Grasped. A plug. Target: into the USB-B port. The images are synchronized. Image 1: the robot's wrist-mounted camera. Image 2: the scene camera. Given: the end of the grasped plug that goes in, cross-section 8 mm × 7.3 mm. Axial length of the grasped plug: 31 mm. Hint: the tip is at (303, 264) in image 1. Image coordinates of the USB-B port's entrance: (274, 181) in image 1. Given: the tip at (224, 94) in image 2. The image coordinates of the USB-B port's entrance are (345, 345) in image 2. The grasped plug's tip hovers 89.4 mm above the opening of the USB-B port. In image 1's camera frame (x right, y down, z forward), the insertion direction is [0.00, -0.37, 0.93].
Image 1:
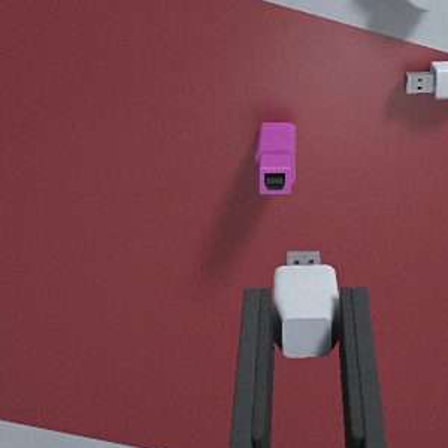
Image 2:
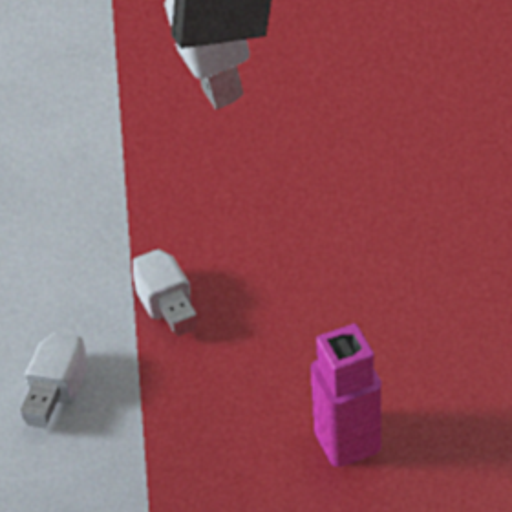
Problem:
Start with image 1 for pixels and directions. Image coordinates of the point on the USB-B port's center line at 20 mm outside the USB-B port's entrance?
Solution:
(273, 206)
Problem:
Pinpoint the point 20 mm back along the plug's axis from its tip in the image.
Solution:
(305, 308)
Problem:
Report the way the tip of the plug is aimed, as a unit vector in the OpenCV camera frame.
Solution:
[-0.02, -0.26, 0.97]
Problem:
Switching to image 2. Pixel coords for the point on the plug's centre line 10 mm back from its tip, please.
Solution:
(215, 60)
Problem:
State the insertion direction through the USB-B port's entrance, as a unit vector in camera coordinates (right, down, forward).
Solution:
[0.06, 0.63, 0.77]
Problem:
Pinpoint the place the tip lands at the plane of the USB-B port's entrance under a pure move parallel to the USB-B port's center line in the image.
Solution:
(252, 347)
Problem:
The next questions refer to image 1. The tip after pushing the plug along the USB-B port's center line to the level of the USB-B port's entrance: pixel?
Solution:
(300, 128)
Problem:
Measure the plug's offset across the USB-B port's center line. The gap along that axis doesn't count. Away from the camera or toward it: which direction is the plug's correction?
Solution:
Away from the camera.
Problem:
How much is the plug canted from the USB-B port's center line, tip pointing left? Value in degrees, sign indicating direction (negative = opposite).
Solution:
0.4
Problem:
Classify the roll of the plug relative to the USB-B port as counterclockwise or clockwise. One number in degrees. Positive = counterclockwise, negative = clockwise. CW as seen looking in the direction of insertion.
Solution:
1.7
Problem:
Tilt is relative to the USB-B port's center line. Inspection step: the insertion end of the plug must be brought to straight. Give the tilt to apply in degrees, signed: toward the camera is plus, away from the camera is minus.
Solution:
6.5°
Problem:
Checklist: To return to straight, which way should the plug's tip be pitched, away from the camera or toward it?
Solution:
The tip should be pitched 6.5° toward the camera.
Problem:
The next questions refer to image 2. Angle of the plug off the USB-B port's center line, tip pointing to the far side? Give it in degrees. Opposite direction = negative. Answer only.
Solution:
1.6
